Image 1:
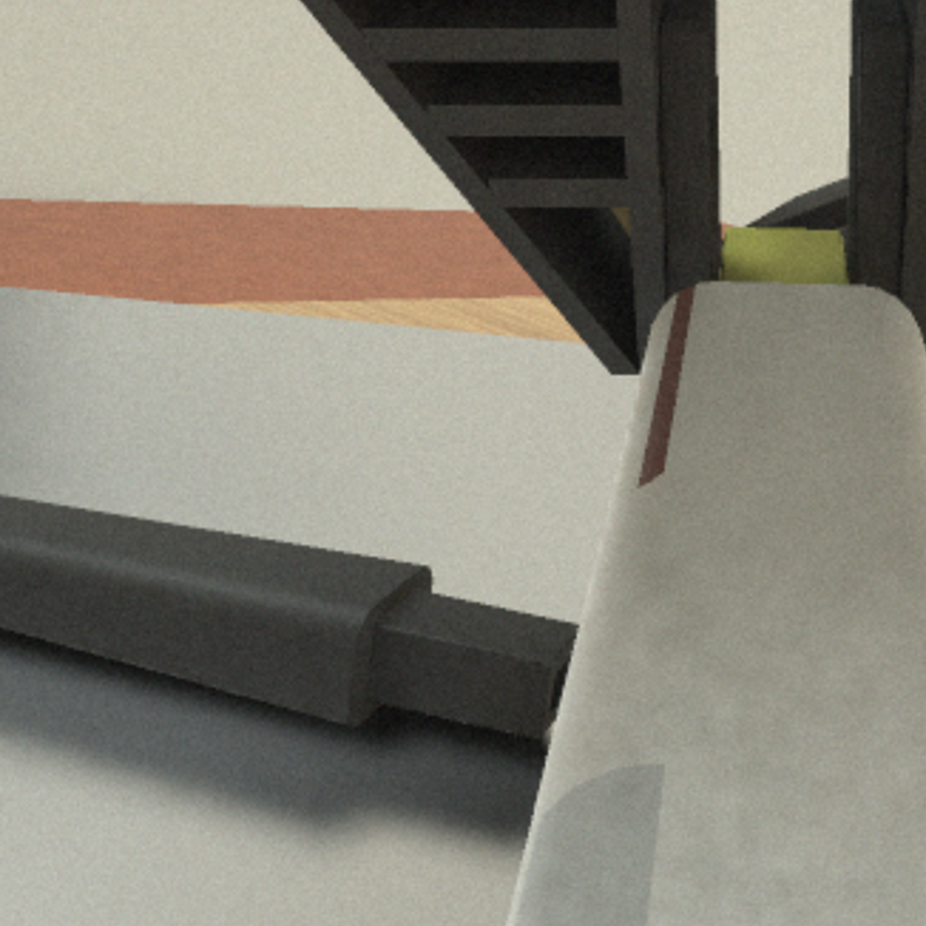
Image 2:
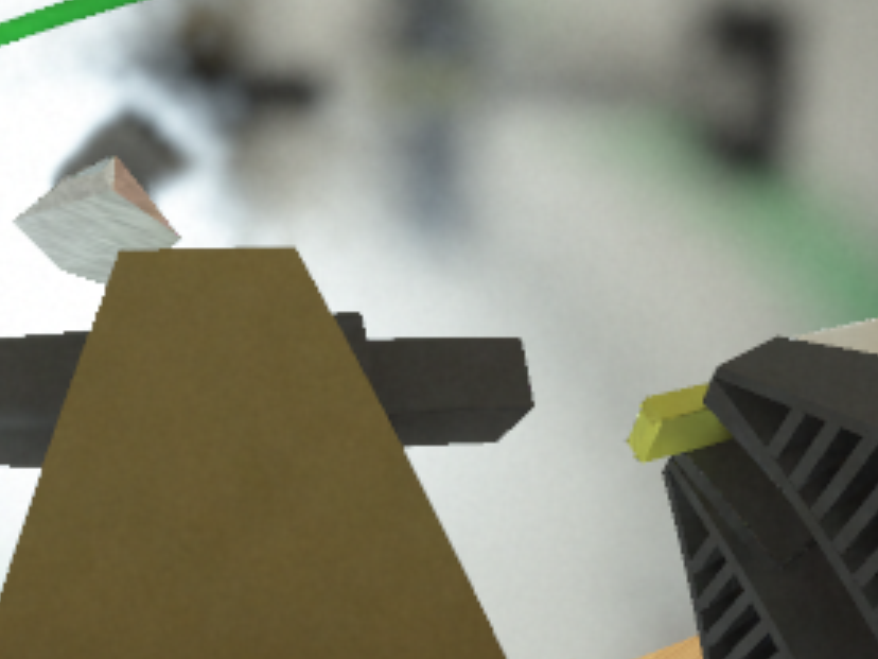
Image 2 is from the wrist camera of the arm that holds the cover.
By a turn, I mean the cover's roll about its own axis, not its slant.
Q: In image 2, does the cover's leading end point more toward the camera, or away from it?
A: Away
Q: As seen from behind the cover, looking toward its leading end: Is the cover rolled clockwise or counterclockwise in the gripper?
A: Clockwise
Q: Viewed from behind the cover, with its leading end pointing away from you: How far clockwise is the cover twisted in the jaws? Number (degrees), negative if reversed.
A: 18
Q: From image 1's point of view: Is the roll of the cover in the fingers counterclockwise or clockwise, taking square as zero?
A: Counterclockwise
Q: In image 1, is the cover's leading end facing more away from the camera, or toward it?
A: Toward
